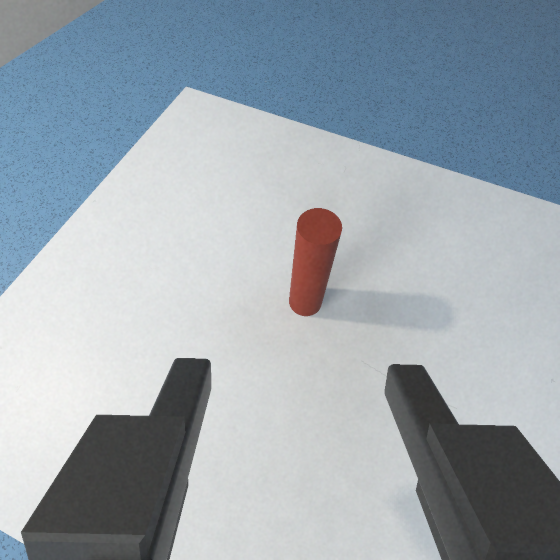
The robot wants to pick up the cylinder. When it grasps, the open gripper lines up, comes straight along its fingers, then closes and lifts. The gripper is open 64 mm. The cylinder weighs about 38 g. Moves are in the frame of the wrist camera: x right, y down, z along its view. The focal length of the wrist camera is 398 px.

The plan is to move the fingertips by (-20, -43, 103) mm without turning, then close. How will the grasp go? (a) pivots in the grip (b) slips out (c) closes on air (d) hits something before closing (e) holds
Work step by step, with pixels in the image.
Open fingertips: (207, 265) and (309, 269)
Their height above the table: 47 mm
Way in: a finger hits the cylinder at (315, 270).
Answer: d
